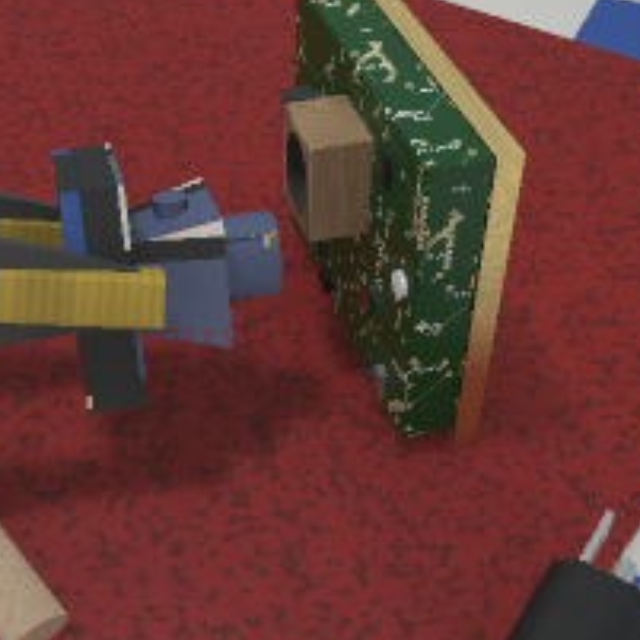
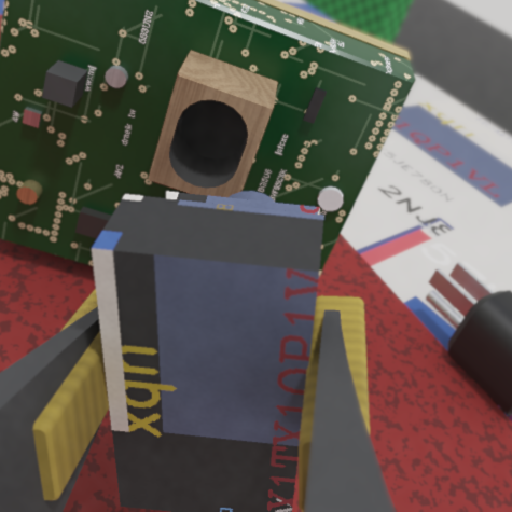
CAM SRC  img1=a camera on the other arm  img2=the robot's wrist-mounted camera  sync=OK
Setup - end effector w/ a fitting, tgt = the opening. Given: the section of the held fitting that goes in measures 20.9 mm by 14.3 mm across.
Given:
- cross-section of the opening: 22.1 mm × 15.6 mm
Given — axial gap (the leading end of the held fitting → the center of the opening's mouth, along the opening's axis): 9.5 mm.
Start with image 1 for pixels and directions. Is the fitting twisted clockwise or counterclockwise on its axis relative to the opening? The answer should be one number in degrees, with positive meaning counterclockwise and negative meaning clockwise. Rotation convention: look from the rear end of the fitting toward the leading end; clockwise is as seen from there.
16.0
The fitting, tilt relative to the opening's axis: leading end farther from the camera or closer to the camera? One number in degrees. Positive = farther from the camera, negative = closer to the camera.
-2.1
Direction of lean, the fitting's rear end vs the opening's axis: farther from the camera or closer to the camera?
Farther
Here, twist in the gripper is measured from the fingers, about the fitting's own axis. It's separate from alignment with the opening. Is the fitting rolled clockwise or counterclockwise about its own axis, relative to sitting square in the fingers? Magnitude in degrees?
Clockwise, 4.8°
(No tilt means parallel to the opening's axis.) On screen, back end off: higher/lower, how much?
Higher, 1.7°
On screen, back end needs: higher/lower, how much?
Lower, 1.7°
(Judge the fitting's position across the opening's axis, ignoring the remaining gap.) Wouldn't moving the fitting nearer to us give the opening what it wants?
No
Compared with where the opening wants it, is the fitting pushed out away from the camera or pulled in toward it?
Pulled in
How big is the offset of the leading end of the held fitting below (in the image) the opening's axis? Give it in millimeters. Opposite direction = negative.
18.1
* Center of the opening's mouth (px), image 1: (296, 173)
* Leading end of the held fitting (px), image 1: (275, 252)
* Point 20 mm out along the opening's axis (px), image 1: (216, 186)
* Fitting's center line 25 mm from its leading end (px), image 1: (172, 266)
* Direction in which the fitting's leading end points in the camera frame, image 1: [0.99, -0.14, 0.09]
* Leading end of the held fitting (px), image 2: (251, 229)
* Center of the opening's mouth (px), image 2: (208, 145)
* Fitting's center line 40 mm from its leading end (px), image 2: (217, 360)
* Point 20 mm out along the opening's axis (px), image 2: (192, 191)
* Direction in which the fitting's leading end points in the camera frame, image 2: [0.05, -0.51, 0.86]
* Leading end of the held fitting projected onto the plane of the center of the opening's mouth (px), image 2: (254, 207)
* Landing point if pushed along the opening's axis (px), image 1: (312, 245)
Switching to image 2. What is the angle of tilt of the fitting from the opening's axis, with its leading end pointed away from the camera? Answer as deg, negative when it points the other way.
0.2
